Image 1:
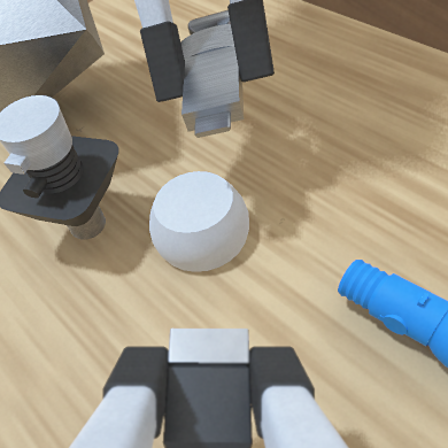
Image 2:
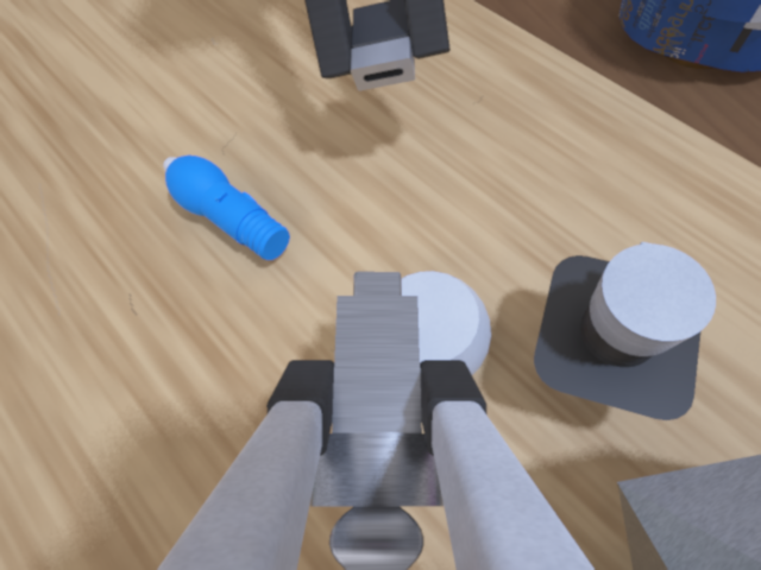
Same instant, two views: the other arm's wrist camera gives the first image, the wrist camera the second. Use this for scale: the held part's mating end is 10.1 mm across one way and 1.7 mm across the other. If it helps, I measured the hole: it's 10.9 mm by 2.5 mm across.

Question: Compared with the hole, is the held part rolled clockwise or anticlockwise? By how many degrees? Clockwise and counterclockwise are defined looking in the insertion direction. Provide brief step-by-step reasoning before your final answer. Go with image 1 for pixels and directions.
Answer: Across its leading end, its midline runs from x=195, y=135 to x=229, y=128
Matched to the hole, that would run from x=195, y=132 to x=230, y=132
So it's rolled about 15° clockwise
So: clockwise, 15°
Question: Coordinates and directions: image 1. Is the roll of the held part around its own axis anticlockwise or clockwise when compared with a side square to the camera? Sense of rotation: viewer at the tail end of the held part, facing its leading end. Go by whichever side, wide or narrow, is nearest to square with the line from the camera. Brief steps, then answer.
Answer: Across its leading end, its midline runs from x=195, y=135 to x=229, y=128
Square to the camera, that would run from x=195, y=132 to x=230, y=132
So it's rolled about 16° clockwise
So: clockwise
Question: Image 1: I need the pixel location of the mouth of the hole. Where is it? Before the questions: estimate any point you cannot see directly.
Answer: x=209, y=337
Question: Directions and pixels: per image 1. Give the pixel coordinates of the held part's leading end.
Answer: x=212, y=132
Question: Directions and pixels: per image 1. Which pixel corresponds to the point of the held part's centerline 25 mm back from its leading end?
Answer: x=213, y=76
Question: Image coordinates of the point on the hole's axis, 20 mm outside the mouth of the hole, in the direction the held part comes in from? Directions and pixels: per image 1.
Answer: x=210, y=259
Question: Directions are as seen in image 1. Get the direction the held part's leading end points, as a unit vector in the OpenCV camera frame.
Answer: [-0.01, 0.83, -0.55]
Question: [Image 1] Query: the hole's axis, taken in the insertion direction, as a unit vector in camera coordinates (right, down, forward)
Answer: [-0.01, 0.84, -0.55]
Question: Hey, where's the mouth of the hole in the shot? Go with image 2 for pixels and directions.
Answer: x=383, y=75
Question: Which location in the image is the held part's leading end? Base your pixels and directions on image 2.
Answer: x=377, y=273
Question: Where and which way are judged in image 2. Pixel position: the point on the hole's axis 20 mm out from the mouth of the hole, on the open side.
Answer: x=383, y=135
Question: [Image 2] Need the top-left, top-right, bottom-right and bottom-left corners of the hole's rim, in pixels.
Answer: x=362, y=75, x=402, y=67, x=404, y=74, x=364, y=82
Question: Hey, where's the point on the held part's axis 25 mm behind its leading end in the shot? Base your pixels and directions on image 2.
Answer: x=377, y=390
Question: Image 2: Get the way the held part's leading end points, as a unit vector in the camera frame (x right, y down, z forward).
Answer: [0.00, -0.92, 0.39]
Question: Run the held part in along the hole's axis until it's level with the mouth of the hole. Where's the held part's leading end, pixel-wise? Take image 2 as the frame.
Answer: x=379, y=64
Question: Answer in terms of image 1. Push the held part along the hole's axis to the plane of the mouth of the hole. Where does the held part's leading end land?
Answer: x=210, y=328
